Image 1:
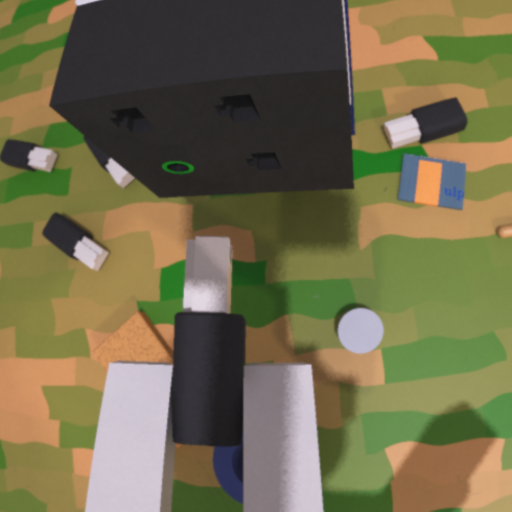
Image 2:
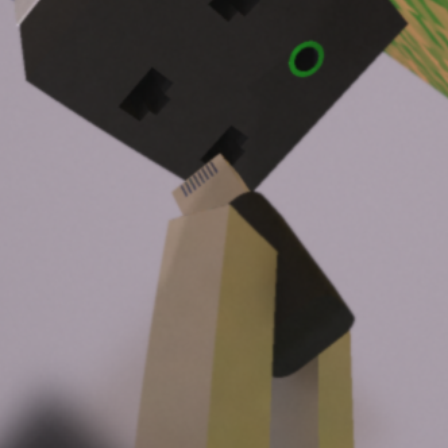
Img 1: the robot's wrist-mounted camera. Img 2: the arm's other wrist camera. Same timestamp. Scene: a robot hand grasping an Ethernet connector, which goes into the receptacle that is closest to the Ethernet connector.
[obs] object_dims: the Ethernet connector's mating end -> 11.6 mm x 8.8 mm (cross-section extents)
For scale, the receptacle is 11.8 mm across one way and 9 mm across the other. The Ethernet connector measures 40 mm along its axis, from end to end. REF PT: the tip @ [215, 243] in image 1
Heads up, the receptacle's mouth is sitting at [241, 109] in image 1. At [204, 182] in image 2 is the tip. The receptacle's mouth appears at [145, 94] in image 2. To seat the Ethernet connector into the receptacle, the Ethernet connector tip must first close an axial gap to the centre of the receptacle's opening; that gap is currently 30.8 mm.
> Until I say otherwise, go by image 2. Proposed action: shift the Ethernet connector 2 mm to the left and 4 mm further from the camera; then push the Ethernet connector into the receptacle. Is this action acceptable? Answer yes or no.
No. That move goes the wrong way. Roll the Ethernet connector 12° anticlockwise, as seen from its back end. Shift the Ethernet connector 2 mm to the left and 4 mm nearer to the camera. Then push it straight in.
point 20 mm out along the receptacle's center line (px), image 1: [237, 192]
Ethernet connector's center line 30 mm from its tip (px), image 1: [210, 390]
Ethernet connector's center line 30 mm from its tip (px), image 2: [272, 293]
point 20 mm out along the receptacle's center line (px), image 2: [170, 142]
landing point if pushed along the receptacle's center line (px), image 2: [160, 103]
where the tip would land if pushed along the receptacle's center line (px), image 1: [222, 111]
